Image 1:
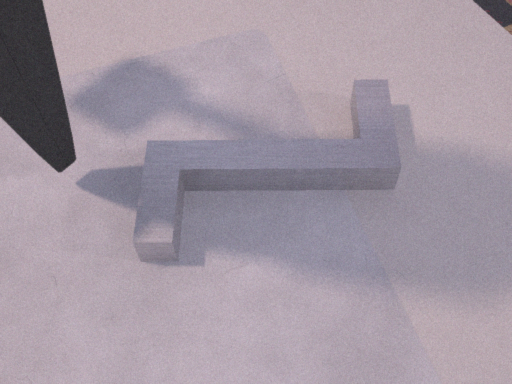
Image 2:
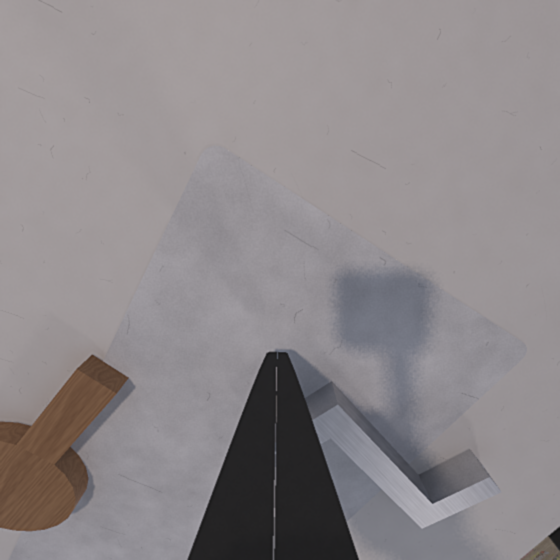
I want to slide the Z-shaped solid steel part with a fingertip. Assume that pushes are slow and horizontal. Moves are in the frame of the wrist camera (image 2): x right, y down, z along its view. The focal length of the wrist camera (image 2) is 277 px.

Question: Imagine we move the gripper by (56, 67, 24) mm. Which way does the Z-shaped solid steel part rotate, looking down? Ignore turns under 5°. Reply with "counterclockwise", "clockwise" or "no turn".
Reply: no turn
